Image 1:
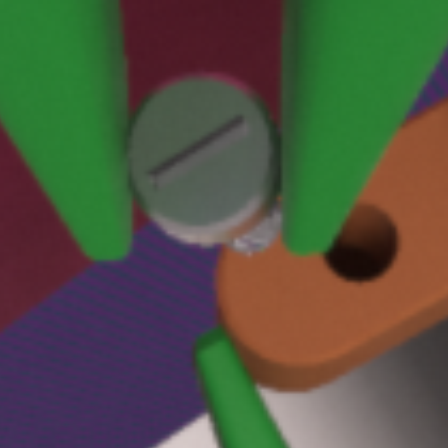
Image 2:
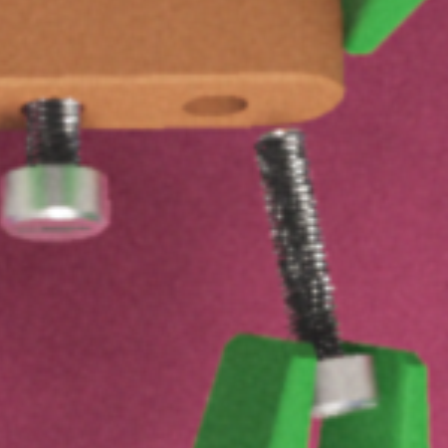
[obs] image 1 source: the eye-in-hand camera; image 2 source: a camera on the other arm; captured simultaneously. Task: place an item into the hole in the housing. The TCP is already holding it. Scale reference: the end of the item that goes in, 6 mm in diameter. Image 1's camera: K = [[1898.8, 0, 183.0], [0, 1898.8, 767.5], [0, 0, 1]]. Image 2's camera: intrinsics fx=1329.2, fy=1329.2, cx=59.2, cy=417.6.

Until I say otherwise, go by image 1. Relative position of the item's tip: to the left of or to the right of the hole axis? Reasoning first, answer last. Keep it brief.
Leading end at (249,219), hole at (359,242)
Gap along the axis ≈ 1.4 mm
Pushed straight in, it lands at (249,223)
Its miss has a component of 110.2 px to the left
Scale that way ≈ 11.37 px/mm
Offset = 110.2 / 11.37 = 9.7 mm
Answer: left
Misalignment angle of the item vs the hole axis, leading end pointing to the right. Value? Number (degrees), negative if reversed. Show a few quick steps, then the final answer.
Leading end at (249,219)
30 mm back along its center line: (201,155)
If it were straight, that would be at (257,128)
The difference has a component of 56.5 px to the left
At about 13.96 px/mm, that's 56.5 / 13.96 = 4.0 mm
Its rear end leans asin(4.0 / 30) = 8° that way, so its leading end points to the right
Answer: 8
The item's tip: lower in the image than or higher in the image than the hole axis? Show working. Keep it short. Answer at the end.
Leading end at (249,219), hole at (359,242)
Gap along the axis ≈ 1.4 mm
Pushed straight in, it lands at (249,223)
Its miss has a component of 20.2 px toward the top of the picture
Scale that way ≈ 11.56 px/mm
Offset = 20.2 / 11.56 = 1.7 mm
Answer: higher
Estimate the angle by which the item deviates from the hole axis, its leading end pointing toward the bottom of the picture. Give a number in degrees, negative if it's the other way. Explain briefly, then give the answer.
Leading end at (249,219)
30 mm back along its center line: (201,155)
If it were straight, that would be at (257,128)
The difference has a component of 25.0 px toward the bottom of the picture
At about 14.25 px/mm, that's 25.0 / 14.25 = 1.8 mm
Its rear end leans asin(1.8 / 30) = 3° that way, so its leading end points toward the top of the picture
Answer: -3
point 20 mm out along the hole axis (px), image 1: (379,190)
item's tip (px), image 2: (278,136)
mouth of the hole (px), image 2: (215,106)
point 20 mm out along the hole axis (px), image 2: (220,292)
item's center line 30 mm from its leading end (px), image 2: (327,403)
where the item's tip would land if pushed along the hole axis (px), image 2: (277,124)
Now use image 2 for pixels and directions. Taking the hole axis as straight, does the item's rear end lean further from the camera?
yes
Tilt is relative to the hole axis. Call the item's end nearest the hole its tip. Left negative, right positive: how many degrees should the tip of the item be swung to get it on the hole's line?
8°
